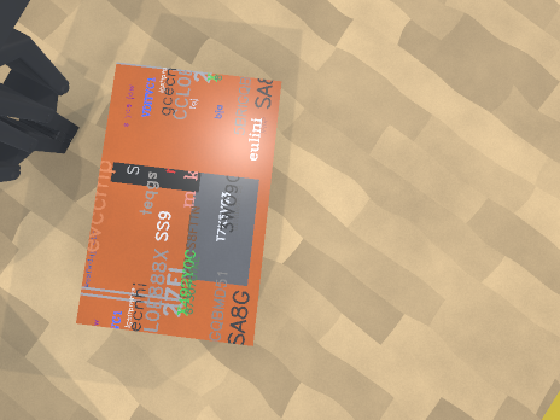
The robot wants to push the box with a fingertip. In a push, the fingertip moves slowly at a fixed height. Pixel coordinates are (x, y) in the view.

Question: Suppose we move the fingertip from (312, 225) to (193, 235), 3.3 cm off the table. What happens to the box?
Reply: It slides, and turns clockwise by about 25° (seen from above).

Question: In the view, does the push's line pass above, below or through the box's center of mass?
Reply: Below it

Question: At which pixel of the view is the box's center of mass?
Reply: (185, 198)
